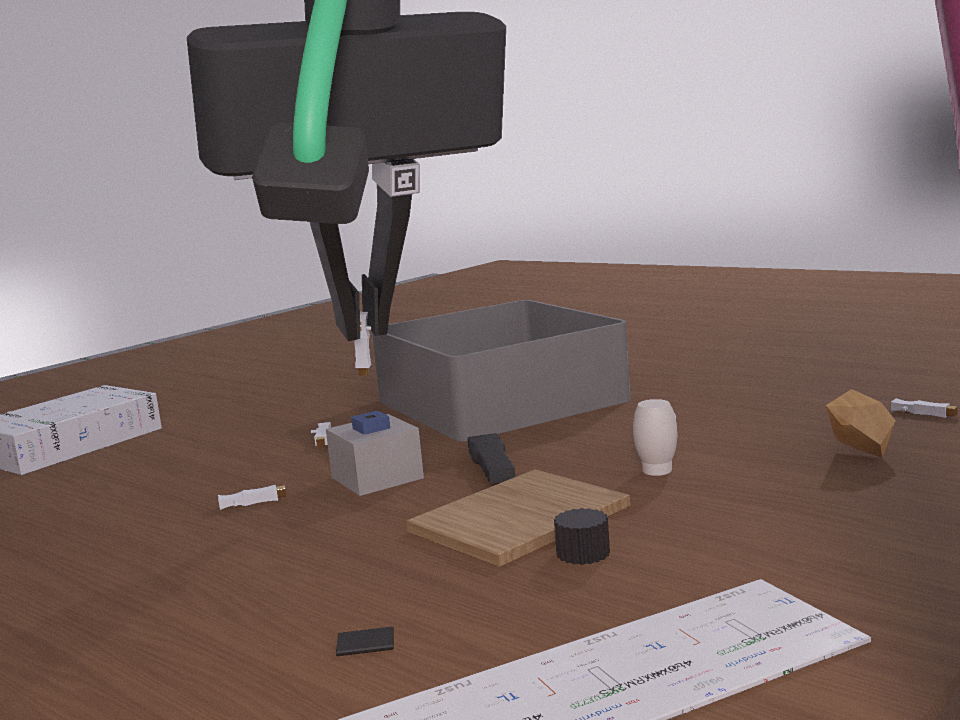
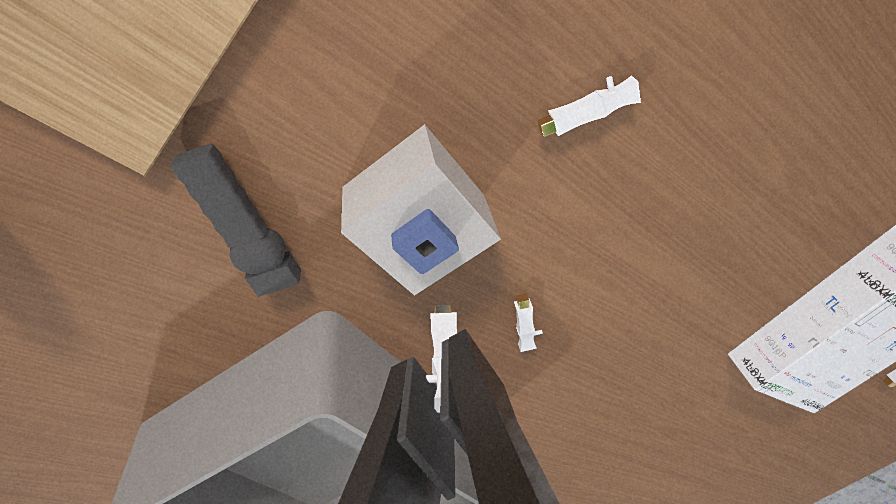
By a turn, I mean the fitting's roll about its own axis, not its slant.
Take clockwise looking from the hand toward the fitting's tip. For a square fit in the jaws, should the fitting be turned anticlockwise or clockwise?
anticlockwise

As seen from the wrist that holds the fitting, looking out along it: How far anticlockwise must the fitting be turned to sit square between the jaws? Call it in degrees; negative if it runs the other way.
+31

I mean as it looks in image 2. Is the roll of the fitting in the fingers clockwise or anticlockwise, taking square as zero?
clockwise

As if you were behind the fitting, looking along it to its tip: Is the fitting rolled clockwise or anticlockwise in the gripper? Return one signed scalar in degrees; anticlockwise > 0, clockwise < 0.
-31
